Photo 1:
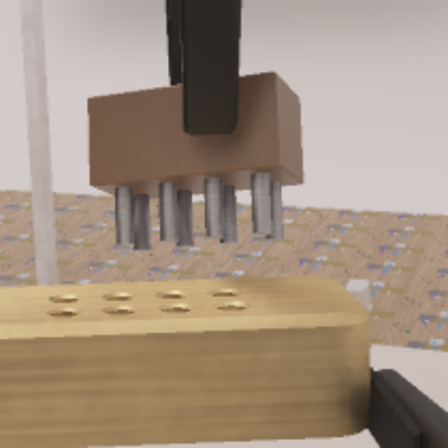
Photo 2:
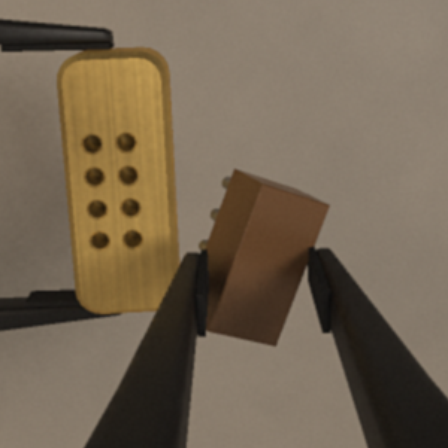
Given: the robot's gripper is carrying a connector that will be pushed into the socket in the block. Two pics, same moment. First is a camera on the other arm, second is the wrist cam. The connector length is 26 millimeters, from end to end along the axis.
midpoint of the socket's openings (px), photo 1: (146, 302)
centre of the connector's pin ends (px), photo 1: (199, 242)
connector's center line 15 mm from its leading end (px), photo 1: (196, 156)
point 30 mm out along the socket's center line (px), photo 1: (141, 96)
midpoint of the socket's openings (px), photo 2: (112, 193)
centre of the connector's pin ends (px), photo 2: (225, 234)
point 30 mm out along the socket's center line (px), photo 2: (97, 229)
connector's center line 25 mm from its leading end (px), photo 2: (269, 267)
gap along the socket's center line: 3.3 mm
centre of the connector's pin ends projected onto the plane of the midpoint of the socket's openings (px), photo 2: (224, 230)
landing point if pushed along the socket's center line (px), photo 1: (199, 261)

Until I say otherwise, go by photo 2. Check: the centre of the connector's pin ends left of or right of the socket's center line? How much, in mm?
right, 27.9 mm

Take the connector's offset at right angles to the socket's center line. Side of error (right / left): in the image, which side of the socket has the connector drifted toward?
Right

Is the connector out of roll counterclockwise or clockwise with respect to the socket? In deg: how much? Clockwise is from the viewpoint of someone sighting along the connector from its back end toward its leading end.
clockwise, 23°

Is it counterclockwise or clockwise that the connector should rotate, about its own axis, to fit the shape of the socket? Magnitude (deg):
counterclockwise, 23°

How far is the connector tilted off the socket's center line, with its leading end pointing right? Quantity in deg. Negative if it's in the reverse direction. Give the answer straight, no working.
-19

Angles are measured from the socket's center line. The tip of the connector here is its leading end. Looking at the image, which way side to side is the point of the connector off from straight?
Left

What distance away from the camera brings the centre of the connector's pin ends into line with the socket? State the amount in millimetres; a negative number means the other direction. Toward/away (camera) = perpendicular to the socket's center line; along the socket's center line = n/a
-5.9

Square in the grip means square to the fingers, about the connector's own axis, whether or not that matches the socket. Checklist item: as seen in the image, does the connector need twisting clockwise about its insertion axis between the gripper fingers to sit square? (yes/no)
No
